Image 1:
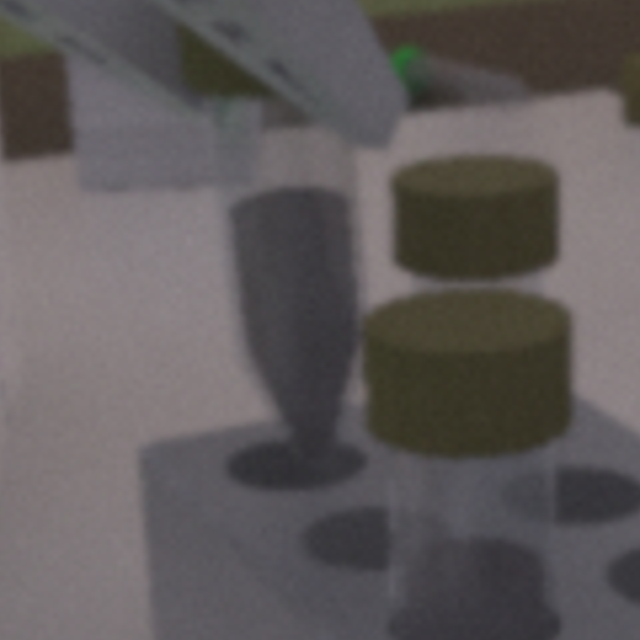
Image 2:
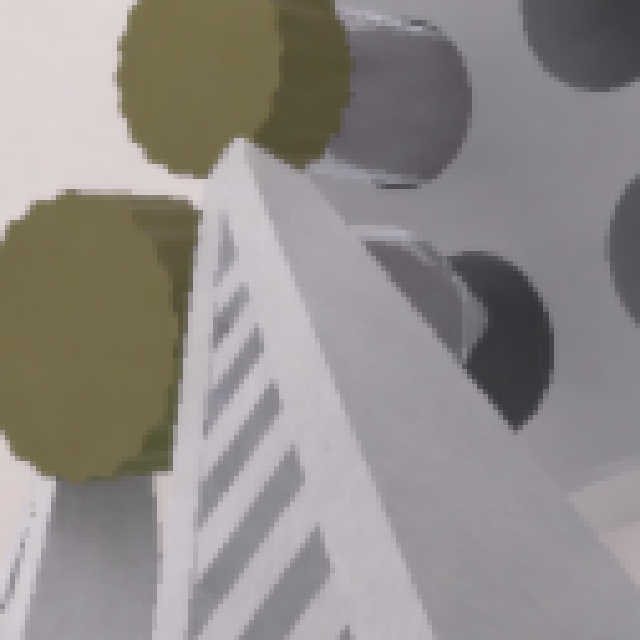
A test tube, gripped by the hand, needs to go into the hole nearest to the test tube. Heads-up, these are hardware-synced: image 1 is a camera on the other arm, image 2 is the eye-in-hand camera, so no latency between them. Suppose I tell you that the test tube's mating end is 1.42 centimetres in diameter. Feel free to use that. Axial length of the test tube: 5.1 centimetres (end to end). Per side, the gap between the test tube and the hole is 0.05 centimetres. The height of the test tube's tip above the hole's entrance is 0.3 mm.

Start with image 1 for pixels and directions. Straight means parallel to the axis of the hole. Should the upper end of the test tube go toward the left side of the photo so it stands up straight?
No
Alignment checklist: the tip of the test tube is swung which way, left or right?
right
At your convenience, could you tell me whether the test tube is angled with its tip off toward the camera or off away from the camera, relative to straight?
Away
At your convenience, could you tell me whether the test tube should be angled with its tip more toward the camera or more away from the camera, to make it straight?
Toward
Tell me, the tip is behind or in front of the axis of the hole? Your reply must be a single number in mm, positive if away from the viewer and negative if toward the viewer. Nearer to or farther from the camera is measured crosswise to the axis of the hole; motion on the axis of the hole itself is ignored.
0
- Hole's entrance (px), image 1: [295, 463]
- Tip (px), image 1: [316, 458]
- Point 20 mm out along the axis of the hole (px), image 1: [285, 283]
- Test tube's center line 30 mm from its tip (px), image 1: [286, 188]
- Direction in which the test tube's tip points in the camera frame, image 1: [0.09, 0.91, 0.41]
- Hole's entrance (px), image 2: [475, 345]
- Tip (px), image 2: [468, 317]
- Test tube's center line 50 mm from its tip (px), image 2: [79, 333]
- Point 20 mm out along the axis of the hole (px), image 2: [332, 338]
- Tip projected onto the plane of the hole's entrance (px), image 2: [469, 317]
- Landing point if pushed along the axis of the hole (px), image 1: [316, 460]
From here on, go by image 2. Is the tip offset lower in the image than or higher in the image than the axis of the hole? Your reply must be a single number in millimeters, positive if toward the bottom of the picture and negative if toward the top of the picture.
-2
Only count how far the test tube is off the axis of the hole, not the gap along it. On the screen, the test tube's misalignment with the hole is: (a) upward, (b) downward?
(a) upward
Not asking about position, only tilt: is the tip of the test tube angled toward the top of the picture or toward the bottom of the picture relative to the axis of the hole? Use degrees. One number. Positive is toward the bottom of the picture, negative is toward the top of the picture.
-3
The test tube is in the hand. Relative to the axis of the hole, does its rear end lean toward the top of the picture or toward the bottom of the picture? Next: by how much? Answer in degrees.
Down, 3°
